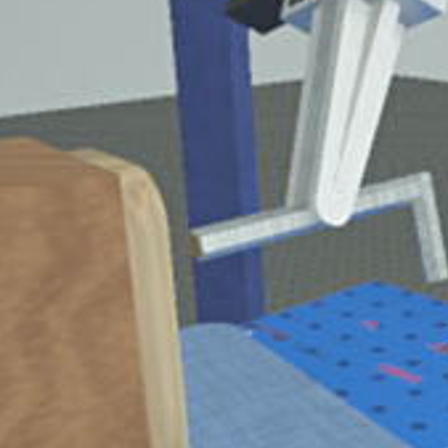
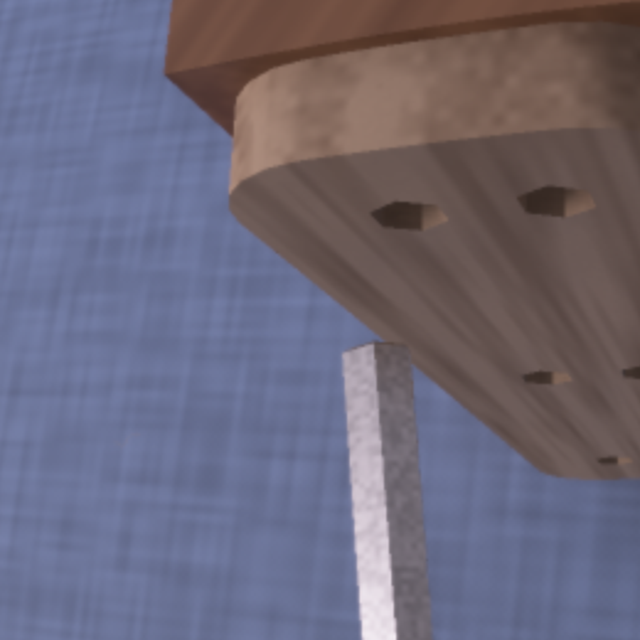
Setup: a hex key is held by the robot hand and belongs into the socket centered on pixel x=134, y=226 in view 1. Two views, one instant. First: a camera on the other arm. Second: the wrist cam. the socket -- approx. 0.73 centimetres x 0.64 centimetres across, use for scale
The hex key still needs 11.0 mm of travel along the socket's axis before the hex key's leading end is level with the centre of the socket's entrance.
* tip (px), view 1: (193, 246)
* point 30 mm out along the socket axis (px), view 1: (255, 204)
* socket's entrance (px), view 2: (409, 216)
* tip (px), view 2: (376, 351)
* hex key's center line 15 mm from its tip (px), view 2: (388, 508)
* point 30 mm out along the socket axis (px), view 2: (402, 546)
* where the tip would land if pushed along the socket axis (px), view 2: (379, 242)
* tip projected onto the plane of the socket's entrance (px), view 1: (147, 255)

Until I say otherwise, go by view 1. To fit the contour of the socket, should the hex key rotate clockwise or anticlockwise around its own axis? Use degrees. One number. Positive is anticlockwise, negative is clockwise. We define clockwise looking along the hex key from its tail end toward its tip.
15

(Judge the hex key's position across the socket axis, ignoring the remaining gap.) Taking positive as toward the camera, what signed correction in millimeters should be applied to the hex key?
-2.9 mm

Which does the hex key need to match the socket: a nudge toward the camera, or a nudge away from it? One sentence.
It needs a nudge away from the camera.

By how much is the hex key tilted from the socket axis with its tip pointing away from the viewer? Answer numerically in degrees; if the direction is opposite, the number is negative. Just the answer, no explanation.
-6

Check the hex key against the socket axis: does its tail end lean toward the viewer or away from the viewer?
away

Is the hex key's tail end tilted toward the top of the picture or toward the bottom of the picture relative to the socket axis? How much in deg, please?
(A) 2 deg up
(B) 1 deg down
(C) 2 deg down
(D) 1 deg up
A

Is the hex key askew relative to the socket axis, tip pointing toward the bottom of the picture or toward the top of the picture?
down

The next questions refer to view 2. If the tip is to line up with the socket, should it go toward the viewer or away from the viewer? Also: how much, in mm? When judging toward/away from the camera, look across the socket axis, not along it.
toward, 6.6 mm

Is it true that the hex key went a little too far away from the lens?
Yes
